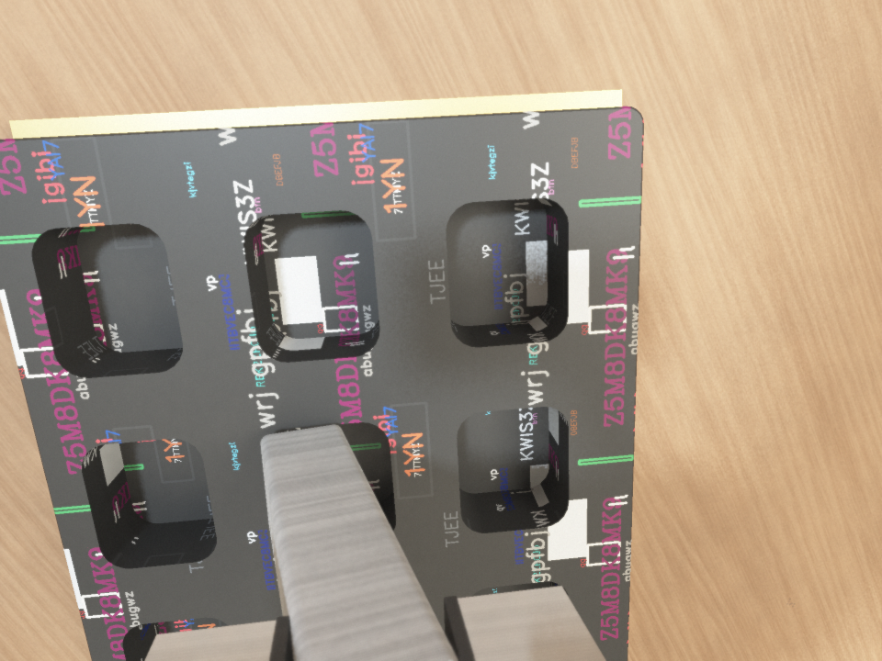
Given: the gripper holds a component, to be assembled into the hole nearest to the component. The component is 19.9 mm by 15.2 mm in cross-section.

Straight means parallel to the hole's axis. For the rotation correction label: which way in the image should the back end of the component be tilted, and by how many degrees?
Left, 13.8°

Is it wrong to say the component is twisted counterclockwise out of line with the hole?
Yes

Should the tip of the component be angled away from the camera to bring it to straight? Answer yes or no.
no

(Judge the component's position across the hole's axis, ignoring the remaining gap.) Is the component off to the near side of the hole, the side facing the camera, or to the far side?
near

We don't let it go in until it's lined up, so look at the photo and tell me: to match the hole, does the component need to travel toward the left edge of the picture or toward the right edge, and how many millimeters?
Toward the right edge, 6.4 mm

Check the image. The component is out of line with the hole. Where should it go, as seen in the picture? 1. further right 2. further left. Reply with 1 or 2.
1
